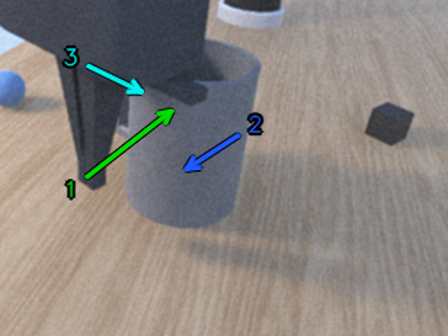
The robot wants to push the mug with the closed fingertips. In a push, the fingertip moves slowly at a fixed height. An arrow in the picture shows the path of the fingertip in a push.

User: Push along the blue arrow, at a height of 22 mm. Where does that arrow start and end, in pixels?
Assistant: From (238, 135) to (186, 168)

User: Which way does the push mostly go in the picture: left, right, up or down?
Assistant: left

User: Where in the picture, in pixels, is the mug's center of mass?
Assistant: (178, 133)

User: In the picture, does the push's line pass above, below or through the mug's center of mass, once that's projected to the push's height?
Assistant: Below it

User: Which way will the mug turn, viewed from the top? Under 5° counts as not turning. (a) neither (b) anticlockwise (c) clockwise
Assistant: c
